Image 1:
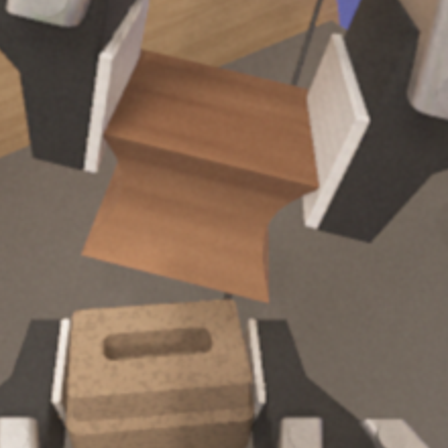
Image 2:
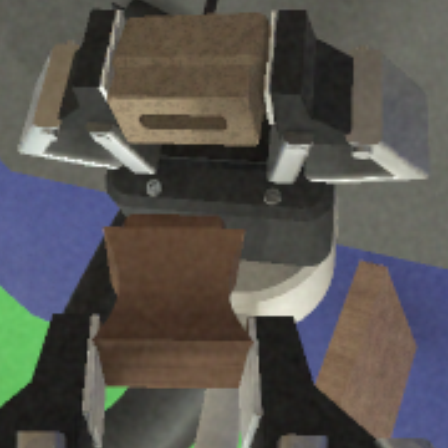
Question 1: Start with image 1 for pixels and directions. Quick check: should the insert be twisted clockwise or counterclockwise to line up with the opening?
counterclockwise

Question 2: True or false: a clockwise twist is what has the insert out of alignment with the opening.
True

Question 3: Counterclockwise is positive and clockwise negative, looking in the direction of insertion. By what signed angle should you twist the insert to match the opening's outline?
+14°

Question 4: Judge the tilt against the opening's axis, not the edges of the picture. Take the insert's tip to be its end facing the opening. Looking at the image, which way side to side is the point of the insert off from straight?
Left

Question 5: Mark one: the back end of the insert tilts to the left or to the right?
right

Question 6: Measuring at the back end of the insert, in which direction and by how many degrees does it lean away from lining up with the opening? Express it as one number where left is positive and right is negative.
-11°

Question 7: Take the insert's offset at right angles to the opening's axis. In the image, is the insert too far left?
No

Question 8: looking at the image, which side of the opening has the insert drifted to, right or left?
right

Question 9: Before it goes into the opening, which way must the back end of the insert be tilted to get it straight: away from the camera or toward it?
The back end must be tilted 2° toward the camera.
